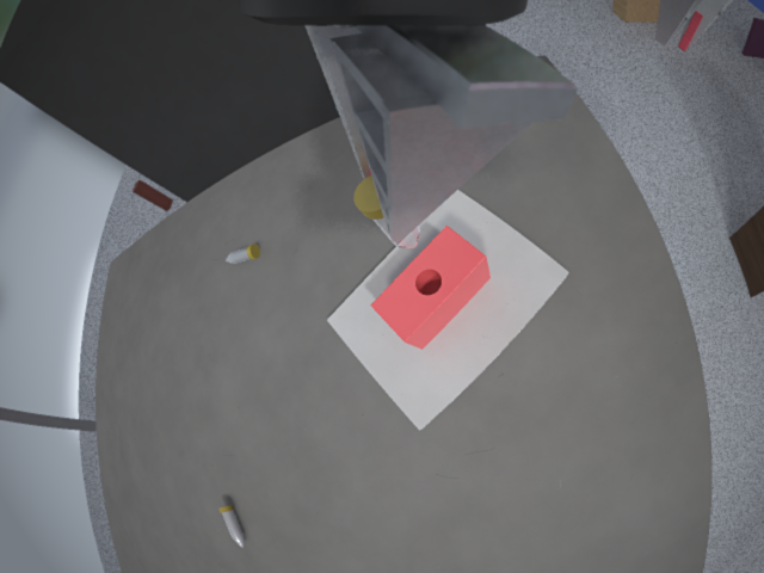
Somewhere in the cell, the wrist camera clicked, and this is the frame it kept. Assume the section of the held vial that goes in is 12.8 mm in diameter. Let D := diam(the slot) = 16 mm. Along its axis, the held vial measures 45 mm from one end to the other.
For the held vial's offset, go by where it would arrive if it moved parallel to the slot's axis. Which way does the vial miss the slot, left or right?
right

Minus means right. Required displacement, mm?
4.4 mm

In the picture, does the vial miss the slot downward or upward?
It misses upward in the picture.

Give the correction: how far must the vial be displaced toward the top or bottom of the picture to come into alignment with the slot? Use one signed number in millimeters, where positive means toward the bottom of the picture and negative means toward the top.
+3.0 mm
